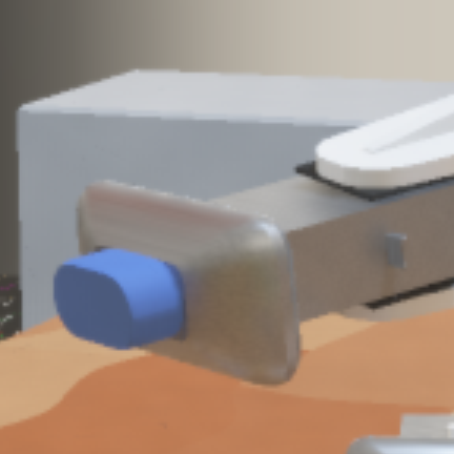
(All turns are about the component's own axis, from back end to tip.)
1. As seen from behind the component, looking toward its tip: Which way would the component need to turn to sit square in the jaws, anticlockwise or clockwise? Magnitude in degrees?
Anticlockwise, 7 deg
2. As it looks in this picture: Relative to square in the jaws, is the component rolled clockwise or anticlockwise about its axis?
Anticlockwise
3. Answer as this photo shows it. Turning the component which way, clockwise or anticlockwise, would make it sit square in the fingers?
Clockwise
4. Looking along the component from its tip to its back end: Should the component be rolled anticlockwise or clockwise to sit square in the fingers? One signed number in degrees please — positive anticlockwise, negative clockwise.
-7
